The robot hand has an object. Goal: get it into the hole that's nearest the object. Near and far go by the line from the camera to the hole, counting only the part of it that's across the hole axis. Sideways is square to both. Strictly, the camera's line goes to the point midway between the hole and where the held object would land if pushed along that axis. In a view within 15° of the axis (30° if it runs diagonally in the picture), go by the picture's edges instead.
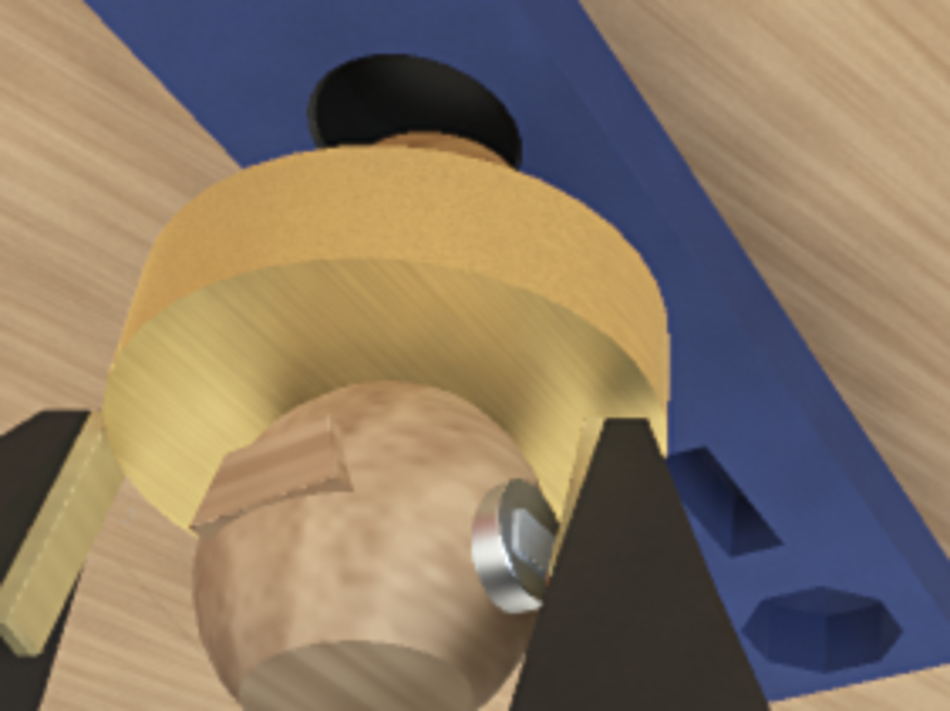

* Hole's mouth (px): (416, 136)
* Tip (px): (437, 198)
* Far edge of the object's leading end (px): (417, 256)
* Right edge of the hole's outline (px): (513, 168)
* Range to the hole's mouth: 20.1 cm
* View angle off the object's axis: 43 degrees
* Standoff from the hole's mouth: 9.5 mm
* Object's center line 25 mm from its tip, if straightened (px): (386, 357)
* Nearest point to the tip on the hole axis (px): (398, 189)
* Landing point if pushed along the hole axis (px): (453, 145)
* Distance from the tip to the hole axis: 4.3 mm
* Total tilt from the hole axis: 6 degrees
